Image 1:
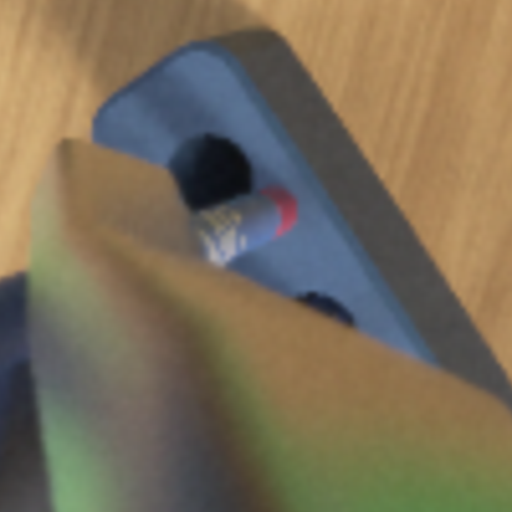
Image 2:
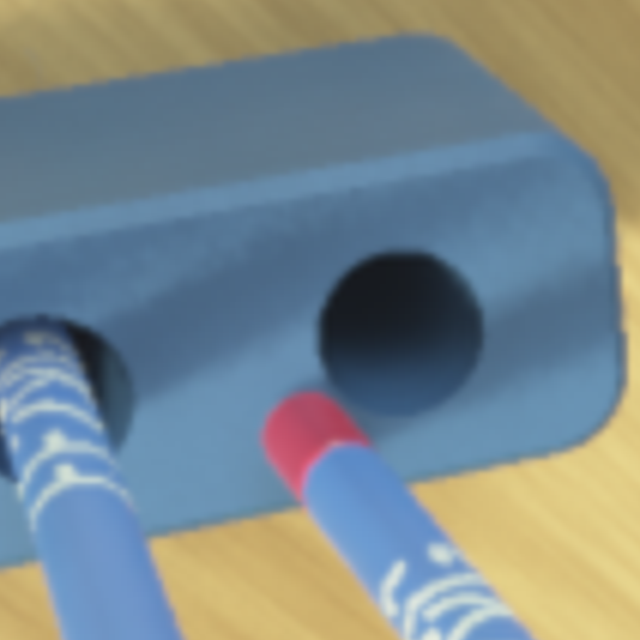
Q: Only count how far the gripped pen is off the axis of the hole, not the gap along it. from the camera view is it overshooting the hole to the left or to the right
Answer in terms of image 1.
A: to the right
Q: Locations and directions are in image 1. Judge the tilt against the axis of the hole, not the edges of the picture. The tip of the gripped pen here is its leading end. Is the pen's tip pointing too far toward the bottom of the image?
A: Yes
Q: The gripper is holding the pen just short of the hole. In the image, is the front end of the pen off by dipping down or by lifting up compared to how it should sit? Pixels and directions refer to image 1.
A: down
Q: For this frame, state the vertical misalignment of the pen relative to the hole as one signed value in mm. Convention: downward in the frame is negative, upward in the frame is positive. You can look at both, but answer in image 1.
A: -4 mm
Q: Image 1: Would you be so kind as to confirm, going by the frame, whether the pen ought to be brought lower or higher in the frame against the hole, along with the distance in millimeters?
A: Higher, 4 mm
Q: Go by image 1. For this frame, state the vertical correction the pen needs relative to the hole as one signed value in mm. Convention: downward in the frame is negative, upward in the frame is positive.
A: +4 mm
